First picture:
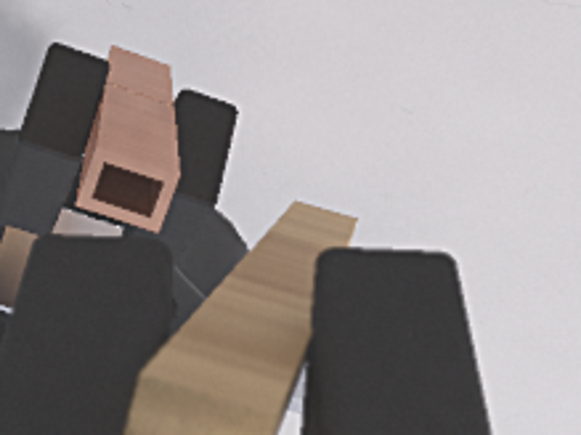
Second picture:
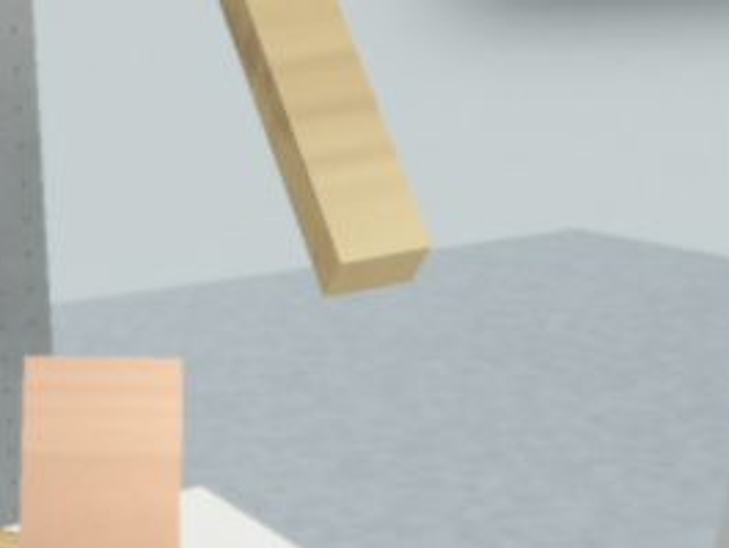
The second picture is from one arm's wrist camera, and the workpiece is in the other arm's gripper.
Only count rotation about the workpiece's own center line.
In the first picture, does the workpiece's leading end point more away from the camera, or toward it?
away
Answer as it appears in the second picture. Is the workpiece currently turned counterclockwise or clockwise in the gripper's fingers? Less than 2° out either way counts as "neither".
counterclockwise
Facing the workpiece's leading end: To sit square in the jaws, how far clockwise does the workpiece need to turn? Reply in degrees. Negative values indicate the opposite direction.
12
